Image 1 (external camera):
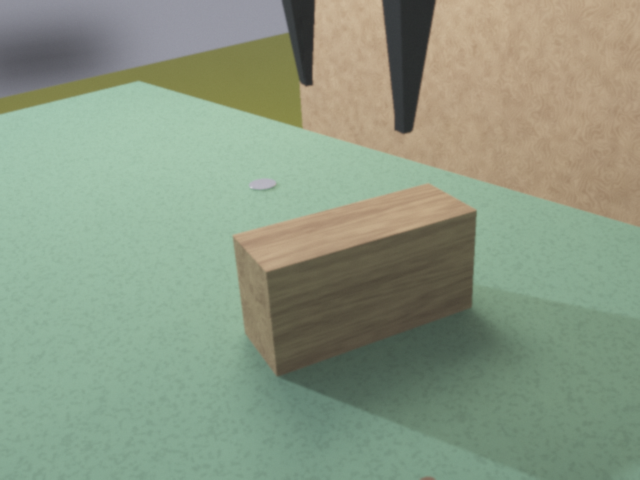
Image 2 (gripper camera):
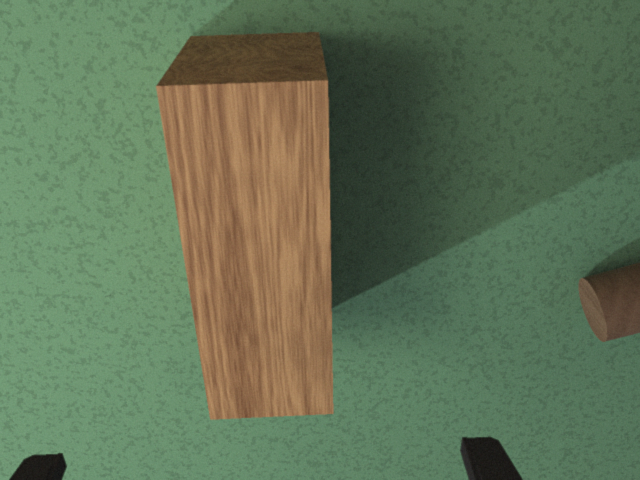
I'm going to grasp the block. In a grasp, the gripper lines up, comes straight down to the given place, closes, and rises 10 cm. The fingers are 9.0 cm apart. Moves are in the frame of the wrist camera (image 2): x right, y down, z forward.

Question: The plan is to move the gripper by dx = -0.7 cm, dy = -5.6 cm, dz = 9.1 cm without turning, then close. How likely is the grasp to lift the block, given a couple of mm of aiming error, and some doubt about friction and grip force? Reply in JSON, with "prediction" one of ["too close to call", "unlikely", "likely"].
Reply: {"prediction": "likely"}

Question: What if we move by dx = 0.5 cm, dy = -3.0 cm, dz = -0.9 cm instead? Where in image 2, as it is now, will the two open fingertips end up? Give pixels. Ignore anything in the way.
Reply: (72, 334) and (495, 319)

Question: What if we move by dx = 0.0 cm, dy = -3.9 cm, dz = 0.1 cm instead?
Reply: (69, 288) and (461, 275)

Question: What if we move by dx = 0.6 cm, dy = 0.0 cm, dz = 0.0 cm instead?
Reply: (93, 459) and (488, 443)

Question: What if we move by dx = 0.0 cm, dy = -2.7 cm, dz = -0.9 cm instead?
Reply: (46, 348) and (471, 333)
